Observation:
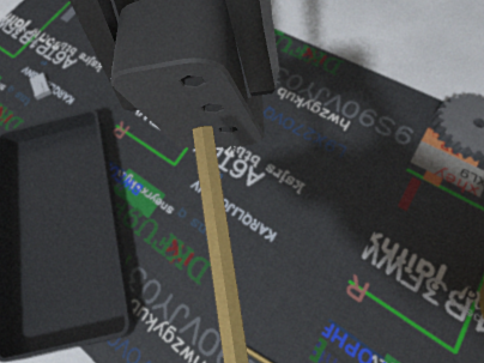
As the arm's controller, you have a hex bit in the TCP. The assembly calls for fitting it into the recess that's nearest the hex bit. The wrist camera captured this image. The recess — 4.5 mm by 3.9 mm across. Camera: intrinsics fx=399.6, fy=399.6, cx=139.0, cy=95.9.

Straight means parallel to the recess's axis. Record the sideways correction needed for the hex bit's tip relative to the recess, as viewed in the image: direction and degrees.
Right, 9°
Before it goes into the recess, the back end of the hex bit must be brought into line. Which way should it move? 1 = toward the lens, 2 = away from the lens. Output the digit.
1
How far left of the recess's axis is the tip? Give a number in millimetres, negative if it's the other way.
-2
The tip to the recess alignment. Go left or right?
Left
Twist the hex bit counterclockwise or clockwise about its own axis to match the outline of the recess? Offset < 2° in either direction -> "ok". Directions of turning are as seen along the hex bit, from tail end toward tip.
Counterclockwise
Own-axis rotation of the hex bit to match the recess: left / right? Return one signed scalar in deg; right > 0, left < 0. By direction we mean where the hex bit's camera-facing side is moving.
-13
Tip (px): (202, 127)
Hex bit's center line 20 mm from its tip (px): (220, 250)
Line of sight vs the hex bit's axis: 77°
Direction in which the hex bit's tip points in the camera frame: [-0.09, -0.94, 0.32]
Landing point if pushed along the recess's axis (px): (203, 82)
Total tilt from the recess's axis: 13°
